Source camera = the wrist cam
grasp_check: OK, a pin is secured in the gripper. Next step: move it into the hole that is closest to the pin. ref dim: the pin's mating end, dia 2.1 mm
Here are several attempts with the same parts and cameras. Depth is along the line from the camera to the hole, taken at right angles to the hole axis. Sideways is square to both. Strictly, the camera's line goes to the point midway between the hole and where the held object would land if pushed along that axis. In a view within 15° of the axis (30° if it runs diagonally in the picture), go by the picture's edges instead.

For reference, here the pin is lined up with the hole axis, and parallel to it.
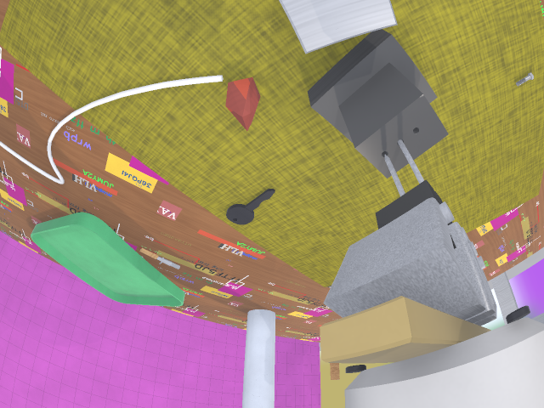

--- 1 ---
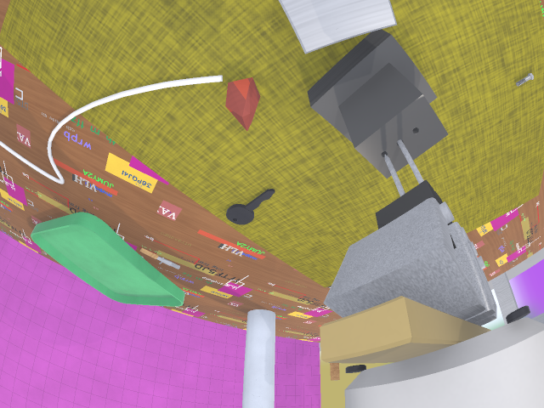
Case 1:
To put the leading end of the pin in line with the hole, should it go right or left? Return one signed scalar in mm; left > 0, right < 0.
0.1

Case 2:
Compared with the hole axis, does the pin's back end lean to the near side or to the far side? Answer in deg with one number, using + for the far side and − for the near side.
0
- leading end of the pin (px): (384, 154)
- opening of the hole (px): (384, 154)
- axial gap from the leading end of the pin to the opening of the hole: 0.2 mm

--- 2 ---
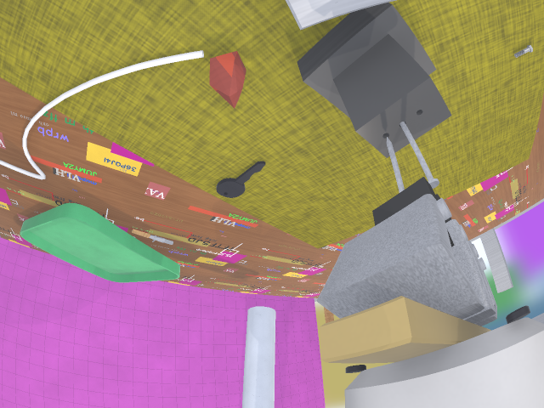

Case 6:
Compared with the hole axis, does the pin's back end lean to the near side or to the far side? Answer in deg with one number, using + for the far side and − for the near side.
2
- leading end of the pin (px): (387, 137)
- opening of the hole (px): (386, 135)
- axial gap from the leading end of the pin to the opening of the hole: 1.6 mm
